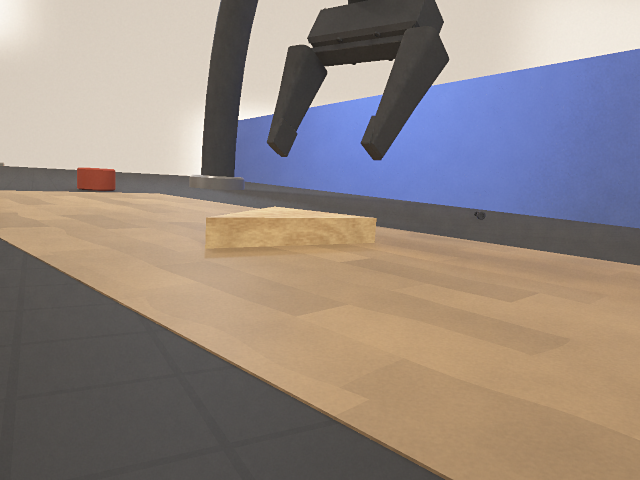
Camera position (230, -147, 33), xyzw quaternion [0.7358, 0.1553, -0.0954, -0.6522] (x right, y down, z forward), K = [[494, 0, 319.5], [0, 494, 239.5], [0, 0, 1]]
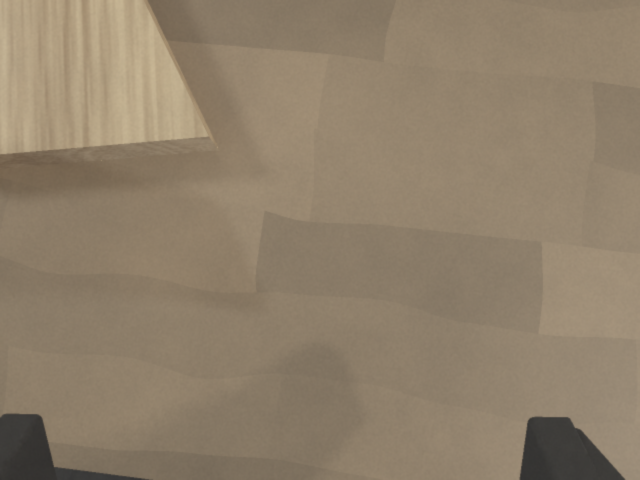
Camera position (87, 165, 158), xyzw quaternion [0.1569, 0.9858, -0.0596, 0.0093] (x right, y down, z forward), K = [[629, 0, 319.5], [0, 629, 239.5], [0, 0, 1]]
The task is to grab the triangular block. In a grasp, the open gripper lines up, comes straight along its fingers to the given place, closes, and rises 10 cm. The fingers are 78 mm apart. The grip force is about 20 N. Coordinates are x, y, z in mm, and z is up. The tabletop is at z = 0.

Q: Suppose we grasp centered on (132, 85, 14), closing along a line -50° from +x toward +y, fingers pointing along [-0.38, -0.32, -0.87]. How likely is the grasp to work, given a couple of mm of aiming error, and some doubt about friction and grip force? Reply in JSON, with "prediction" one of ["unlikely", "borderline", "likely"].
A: {"prediction": "unlikely"}
